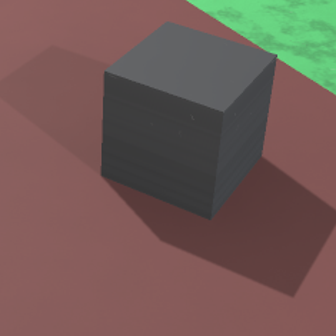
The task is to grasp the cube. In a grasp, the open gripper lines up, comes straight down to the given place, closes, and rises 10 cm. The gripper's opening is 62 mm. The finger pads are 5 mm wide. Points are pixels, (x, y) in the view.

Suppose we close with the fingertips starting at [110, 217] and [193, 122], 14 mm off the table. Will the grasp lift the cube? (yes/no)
no
